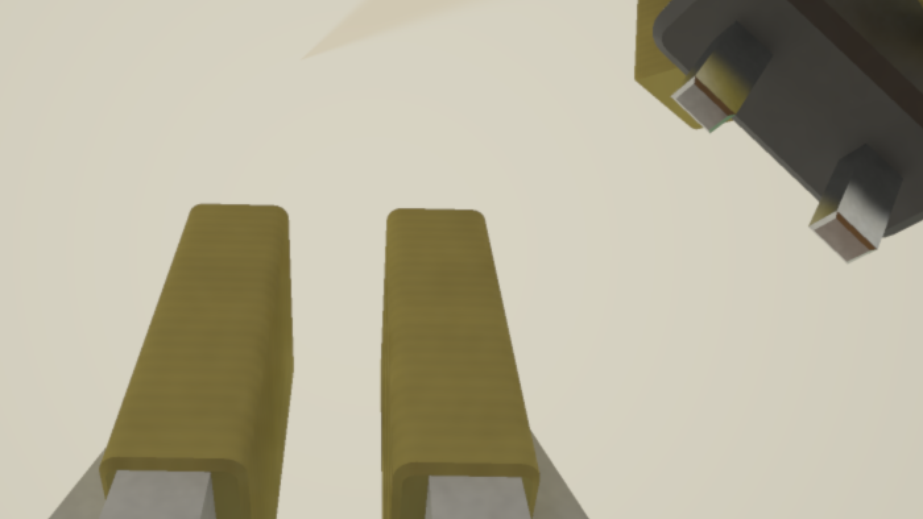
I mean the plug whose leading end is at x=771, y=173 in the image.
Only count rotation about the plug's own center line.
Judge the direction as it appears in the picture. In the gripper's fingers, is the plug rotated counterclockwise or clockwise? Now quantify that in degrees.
24.5 degrees counterclockwise
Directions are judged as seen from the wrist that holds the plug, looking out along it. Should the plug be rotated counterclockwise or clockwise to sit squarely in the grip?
counterclockwise
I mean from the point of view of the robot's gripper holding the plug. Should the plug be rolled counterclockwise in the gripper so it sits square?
yes
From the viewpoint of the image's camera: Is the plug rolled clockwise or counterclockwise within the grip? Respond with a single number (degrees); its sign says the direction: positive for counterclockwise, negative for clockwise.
+24.5
